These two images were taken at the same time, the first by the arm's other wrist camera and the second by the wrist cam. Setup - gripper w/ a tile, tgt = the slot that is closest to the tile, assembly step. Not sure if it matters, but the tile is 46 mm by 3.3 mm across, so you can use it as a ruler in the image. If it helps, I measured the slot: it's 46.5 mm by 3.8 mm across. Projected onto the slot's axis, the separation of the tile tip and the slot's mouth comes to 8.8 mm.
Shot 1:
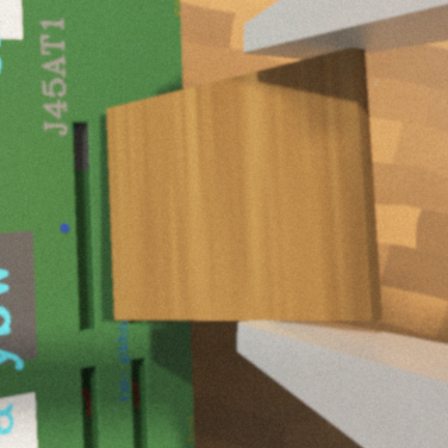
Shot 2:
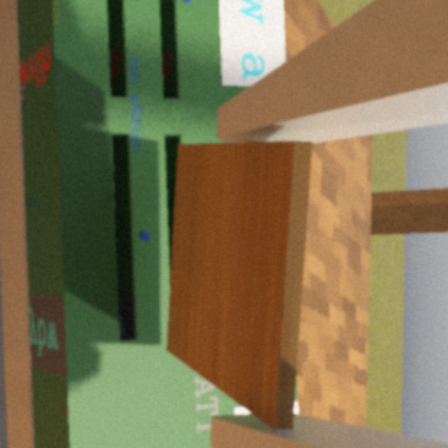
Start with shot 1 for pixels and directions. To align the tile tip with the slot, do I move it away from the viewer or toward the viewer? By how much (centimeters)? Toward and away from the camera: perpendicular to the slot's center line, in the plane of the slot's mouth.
Toward, 0.28 cm
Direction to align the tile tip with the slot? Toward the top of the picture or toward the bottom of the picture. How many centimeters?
Down, 0.35 cm
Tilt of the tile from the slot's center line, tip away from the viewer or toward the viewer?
Toward
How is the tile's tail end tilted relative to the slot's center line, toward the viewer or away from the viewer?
Away
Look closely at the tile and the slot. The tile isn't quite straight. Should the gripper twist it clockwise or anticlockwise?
anticlockwise
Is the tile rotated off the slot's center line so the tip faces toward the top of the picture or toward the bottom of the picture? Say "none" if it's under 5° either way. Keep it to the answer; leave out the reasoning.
Down
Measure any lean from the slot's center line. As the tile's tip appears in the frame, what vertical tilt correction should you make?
Tip tilted up
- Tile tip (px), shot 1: [116, 213]
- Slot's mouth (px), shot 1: [84, 226]
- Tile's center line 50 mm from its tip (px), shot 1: [283, 192]
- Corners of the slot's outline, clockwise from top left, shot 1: [73, 122], [88, 122], [95, 328], [80, 330]
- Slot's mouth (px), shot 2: [176, 235]
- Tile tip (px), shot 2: [179, 248]
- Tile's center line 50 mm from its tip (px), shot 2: [253, 273]
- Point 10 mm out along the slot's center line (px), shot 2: [194, 234]
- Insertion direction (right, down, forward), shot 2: [-0.40, 0.00, 0.91]
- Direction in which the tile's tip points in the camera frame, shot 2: [-0.26, -0.10, 0.96]
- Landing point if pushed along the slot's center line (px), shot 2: [163, 248]
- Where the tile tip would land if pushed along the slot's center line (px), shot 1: [96, 212]
